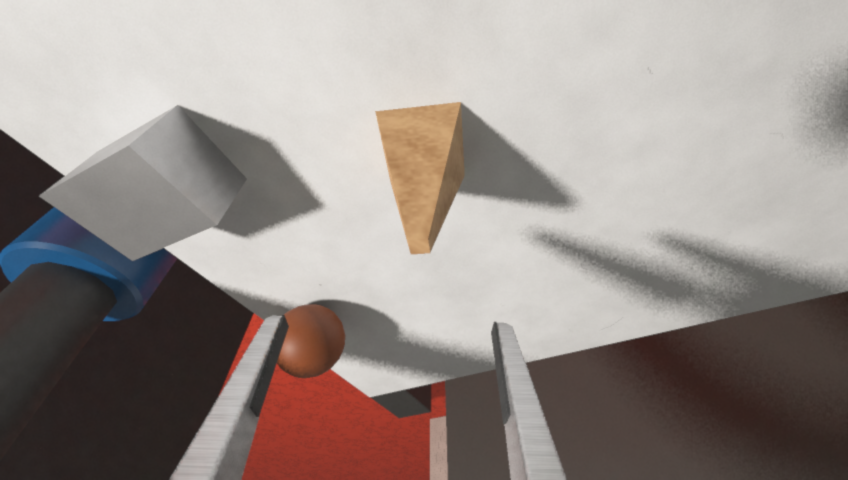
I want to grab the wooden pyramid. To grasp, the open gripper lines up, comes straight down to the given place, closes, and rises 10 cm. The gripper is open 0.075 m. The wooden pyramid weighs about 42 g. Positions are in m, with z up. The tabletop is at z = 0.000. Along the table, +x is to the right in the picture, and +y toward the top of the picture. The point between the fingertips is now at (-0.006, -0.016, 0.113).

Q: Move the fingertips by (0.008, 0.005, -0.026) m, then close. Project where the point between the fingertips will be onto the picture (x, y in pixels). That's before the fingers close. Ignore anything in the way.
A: (414, 263)

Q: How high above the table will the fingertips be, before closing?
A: 0.088 m

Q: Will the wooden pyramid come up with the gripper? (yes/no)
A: no

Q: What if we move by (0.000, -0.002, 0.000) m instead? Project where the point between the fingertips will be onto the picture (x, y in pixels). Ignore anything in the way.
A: (390, 327)

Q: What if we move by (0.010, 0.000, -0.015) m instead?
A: (417, 292)
